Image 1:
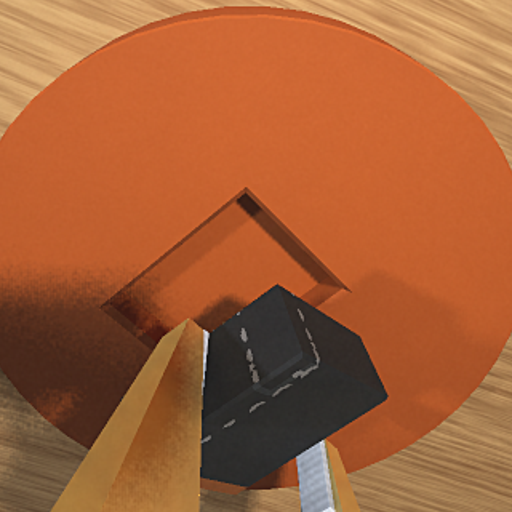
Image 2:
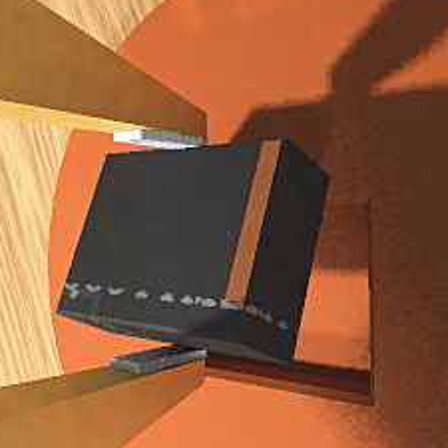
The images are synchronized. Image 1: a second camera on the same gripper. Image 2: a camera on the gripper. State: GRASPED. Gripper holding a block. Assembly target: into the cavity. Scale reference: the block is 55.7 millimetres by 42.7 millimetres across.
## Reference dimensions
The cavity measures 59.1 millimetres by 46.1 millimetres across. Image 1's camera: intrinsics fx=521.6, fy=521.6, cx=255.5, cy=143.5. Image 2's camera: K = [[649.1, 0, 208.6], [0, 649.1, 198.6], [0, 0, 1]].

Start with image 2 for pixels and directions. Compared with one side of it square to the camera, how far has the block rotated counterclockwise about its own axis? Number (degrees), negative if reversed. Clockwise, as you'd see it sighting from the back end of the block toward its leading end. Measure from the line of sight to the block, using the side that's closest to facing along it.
19
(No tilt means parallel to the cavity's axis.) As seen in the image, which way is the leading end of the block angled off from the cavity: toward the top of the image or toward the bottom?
bottom
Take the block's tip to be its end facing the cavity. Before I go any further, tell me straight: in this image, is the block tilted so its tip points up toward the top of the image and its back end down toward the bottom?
No
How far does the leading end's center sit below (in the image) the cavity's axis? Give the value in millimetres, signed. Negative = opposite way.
-9.0
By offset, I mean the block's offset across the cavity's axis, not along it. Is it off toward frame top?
Yes
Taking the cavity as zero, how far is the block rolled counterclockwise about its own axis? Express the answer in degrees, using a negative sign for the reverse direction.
-1
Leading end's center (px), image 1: (245, 363)
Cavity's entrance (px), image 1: (225, 300)
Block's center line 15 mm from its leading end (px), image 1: (258, 414)
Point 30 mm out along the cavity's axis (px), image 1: (221, 372)
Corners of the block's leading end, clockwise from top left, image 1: (125, 394), (275, 284), (354, 334), (220, 424)
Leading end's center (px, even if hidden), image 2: (214, 261)
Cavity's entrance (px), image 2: (262, 291)
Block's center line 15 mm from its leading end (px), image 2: (176, 240)
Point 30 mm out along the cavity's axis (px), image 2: (188, 302)
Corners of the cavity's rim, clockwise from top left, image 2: (180, 207), (363, 202), (366, 397), (180, 364)
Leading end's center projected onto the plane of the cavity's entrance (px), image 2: (261, 257)
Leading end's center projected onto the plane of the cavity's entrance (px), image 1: (245, 316)
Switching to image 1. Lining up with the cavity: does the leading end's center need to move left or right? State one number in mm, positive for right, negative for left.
-6.5
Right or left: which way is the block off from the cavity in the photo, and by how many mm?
Right, 6.5 mm
